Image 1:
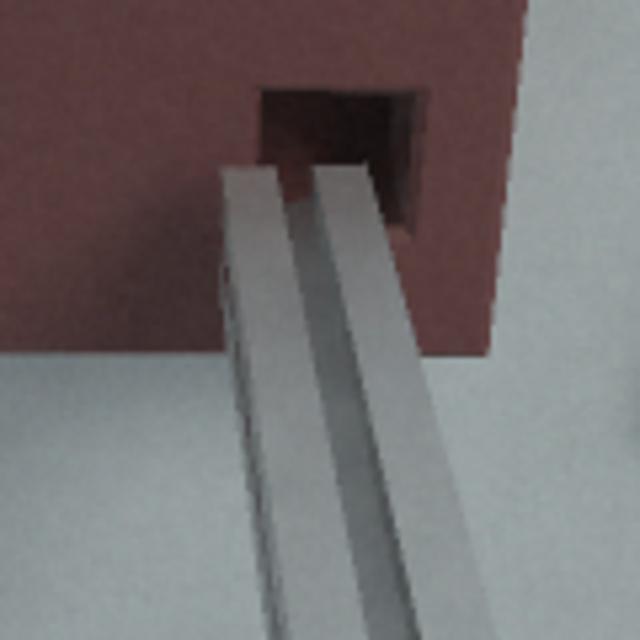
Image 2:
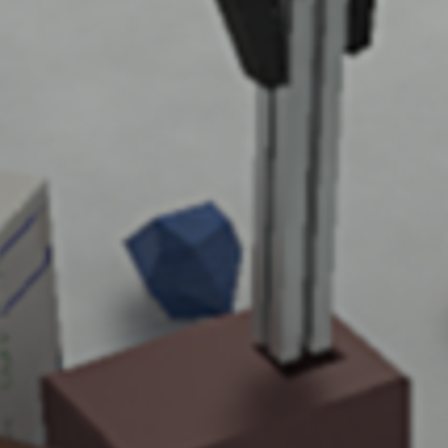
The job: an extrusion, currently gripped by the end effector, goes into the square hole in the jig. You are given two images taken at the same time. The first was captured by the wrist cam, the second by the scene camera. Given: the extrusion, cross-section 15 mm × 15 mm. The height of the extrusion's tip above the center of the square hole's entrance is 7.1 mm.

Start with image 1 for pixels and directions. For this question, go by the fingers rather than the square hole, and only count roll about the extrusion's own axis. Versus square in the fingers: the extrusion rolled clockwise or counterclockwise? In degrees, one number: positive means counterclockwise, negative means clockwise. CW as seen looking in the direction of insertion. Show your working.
Across its leading end, its midline runs from [220, 231] to [363, 226]
Square in the fingers, that would run from [220, 233] to [363, 223]
So it's rolled about 2° clockwise
Final answer: -2
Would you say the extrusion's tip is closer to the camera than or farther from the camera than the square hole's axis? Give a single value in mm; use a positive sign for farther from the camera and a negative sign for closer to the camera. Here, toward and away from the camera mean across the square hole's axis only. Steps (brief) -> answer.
Image 1: leading end at [292, 228], square hole at [334, 166]
Image 2: leading end at [290, 340], square hole at [298, 351]
Let g be the gap along the axis, d the offset away from image 1's camera, and s the offset to the right in image 1
s ≈ -5.3 mm
In image 1 it looks 5.8 mm out along the axis: 0.48 g + 0.88 d + 0.02 s = 5.8
In image 2 it looks 2.9 mm out along the axis: 0.84 g - 0.42 d + 0.35 s = 2.9
Solving: g = 7.1 mm, d = 2.8 mm
Final answer: 2.8
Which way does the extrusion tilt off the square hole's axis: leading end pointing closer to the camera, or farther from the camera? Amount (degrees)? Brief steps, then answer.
If it were straight, the extrusion would be seen about 30° from end-on
It's seen about 31° from end-on
Its rear end leans 31 - 30 = 1° farther from the camera, so its leading end points closer to the camera
Final answer: 1° closer
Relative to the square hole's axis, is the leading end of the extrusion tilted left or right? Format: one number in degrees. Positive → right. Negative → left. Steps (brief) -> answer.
Leading end at [292, 228]
50 mm back along its center line: [353, 532]
If it were straight, that would be at [324, 531]
The difference has a component of 28.5 px right
At about 12.03 px/mm, that's 28.5 / 12.03 = 2.4 mm
Its rear end leans asin(2.4 / 50) = 3° that way, so its leading end points left
Final answer: -3
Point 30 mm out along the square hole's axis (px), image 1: [357, 318]
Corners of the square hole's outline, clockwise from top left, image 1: [260, 95], [416, 98], [405, 233], [255, 231]
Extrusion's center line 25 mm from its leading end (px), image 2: [293, 255]
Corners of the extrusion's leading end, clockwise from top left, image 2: [250, 334], [298, 320], [330, 346], [281, 361]
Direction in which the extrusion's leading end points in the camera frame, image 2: [-0.04, 0.78, 0.63]
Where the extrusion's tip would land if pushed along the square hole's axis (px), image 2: [290, 363]
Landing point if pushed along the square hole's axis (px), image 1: [288, 195]
